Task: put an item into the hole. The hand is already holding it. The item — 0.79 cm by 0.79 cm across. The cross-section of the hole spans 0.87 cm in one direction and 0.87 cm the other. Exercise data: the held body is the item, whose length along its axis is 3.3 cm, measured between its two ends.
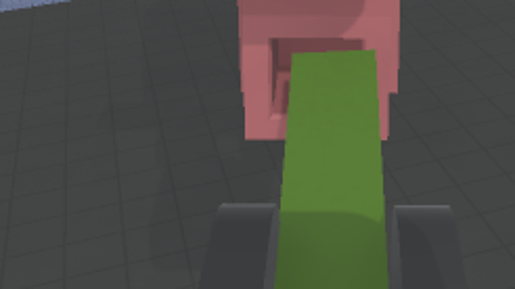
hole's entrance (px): (316, 79)
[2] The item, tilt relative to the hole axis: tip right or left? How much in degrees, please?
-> 0 degrees
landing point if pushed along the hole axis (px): (336, 76)
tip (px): (336, 86)
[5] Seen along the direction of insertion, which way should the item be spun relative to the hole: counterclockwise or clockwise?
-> It should be spun clockwise.
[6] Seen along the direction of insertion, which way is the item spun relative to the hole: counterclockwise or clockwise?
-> It's spun counterclockwise.
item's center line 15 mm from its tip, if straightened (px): (334, 203)
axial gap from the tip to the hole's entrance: 1.4 mm
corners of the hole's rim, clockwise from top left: (271, 40), (361, 41), (360, 116), (272, 116)
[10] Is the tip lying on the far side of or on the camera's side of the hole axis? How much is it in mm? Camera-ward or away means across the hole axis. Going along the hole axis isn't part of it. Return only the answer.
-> 0.4 mm to the camera's side
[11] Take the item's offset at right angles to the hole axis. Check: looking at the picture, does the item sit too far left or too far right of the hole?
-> Too far right
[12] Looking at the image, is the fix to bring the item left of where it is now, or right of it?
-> The fix is to bring it left.
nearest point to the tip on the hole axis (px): (315, 88)
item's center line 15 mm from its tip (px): (335, 207)
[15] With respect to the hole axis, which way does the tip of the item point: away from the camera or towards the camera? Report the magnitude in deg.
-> 1 degree towards
